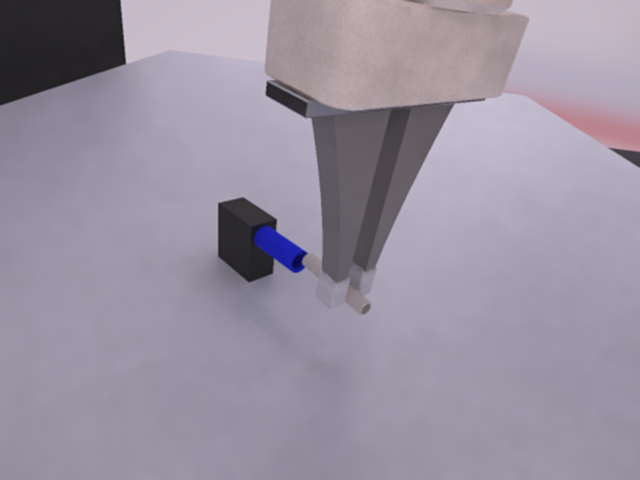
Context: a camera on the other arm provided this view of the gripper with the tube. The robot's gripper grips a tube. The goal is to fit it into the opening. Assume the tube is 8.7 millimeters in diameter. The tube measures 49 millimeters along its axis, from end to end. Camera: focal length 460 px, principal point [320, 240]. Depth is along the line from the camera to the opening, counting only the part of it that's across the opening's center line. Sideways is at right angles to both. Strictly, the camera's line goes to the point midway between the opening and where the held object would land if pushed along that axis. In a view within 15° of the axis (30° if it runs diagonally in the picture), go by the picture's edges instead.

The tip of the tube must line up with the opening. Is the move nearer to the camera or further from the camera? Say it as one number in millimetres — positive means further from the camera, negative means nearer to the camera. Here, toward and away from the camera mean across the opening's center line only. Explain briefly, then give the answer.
Tip at [308, 259], opening at [299, 262]
Gap along the axis ≈ 2.5 mm
Pushed straight in, it lands at [305, 257]
Its miss has a component of 1.9 px further from the camera
Scale that way ≈ 1.07 px/mm
Offset = 1.9 / 1.07 = 1.8 mm
Final answer: -1.8

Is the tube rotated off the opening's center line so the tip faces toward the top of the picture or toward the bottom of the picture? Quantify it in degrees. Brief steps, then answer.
Tip at [308, 259]
30 mm back along its center line: [342, 288]
If it were straight, that would be at [344, 284]
The difference has a component of 4.6 px toward the bottom of the picture
At about 1.87 px/mm, that's 4.6 / 1.87 = 2.5 mm
Its rear end leans asin(2.5 / 30) = 5° that way, so its tip points toward the top of the picture
Final answer: Up, 5°

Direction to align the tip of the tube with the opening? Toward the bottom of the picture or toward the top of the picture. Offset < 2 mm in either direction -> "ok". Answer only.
Down
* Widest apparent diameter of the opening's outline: 17 px
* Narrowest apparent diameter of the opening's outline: 10 px
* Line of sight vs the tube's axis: 53°
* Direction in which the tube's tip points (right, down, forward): [-0.63, -0.50, 0.60]
